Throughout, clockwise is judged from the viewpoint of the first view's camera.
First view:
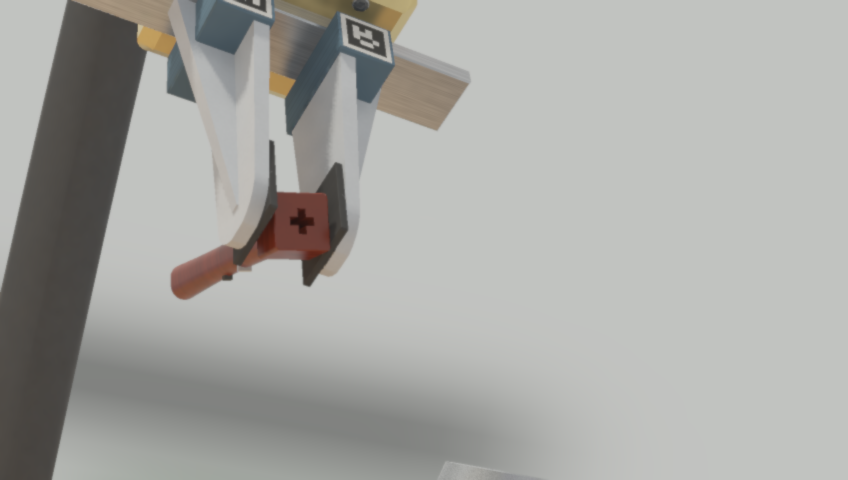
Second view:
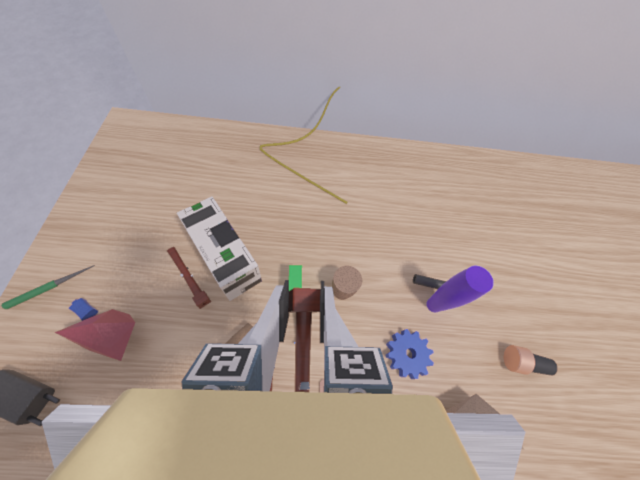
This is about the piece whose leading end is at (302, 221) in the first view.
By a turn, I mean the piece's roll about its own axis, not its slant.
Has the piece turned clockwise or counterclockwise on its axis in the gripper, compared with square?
counterclockwise
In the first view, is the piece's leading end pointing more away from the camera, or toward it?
toward
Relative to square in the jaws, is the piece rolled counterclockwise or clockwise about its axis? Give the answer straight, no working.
counterclockwise
